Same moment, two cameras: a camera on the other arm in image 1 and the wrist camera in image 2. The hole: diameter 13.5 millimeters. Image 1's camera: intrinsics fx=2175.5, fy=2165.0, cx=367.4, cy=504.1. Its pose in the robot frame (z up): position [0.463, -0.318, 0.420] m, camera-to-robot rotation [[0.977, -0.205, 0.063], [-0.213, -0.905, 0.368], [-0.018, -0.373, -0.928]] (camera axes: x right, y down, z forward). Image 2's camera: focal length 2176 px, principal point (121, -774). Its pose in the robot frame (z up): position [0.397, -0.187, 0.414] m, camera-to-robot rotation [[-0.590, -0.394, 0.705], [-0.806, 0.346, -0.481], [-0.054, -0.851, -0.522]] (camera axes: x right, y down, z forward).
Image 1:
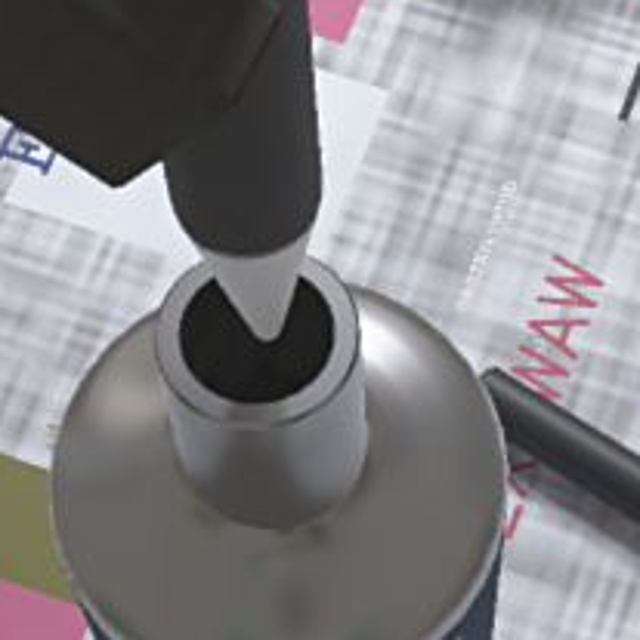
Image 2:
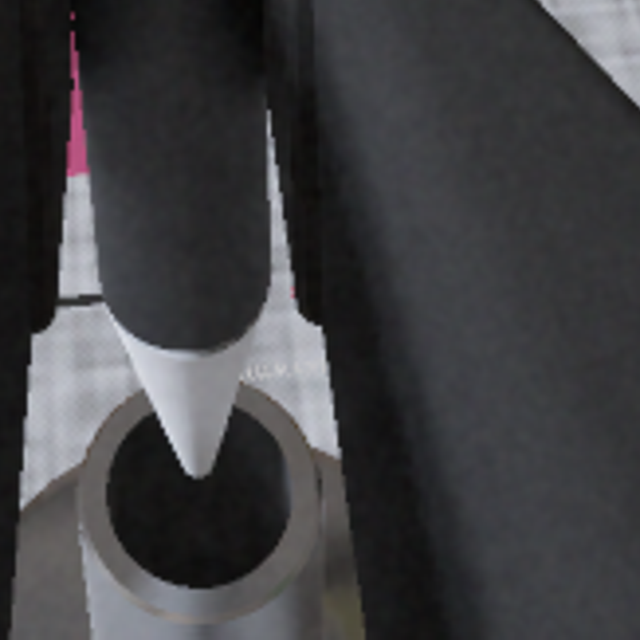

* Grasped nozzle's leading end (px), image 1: (267, 327)
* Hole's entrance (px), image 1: (256, 333)
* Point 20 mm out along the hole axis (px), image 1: (239, 217)
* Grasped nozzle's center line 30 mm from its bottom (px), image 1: (239, 139)
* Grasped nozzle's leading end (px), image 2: (197, 461)
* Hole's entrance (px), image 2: (199, 490)
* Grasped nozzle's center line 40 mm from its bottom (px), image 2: (174, 109)
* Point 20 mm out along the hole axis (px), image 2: (188, 327)
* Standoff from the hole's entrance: 1.8 mm
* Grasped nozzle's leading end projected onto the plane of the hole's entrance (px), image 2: (198, 475)
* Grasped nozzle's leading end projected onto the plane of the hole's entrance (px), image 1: (268, 337)

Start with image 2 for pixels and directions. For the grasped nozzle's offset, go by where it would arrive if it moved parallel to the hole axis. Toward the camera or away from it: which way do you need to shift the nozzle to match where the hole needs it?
Toward

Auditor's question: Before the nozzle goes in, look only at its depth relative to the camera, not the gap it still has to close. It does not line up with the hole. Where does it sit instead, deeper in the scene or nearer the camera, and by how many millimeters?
Deeper in the scene, 1.1 mm

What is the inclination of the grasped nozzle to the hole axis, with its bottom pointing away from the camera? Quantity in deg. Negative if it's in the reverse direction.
+0.4

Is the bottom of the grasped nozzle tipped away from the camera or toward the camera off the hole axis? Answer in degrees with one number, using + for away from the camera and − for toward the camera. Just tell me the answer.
+0.4

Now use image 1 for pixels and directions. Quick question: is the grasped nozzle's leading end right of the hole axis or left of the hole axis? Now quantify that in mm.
Right, 0.9 mm

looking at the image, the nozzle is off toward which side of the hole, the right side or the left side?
the right side
